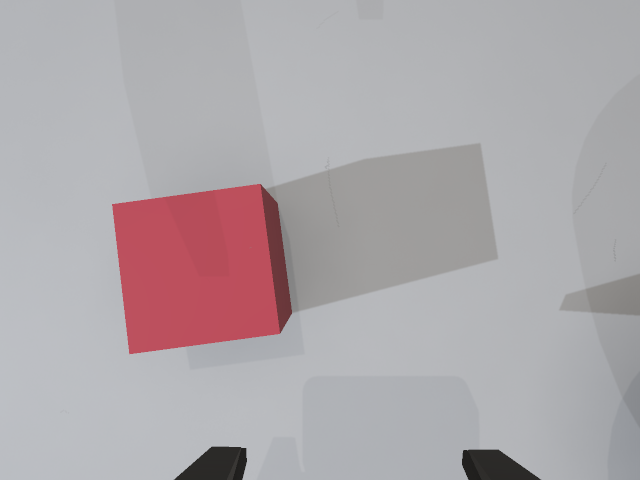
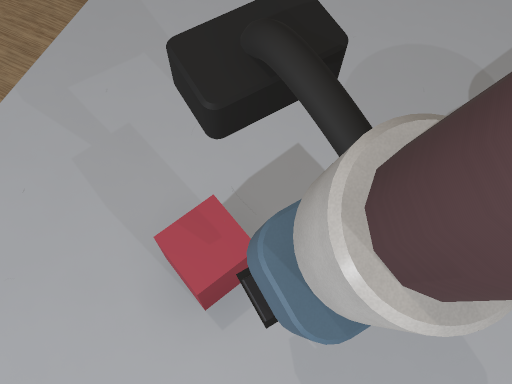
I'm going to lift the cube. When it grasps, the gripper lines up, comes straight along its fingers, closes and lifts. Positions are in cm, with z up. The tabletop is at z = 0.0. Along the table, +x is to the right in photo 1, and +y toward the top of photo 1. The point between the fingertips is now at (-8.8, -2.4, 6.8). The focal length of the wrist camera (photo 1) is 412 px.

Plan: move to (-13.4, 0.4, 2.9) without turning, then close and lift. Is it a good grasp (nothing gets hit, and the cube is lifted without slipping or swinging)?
Yes
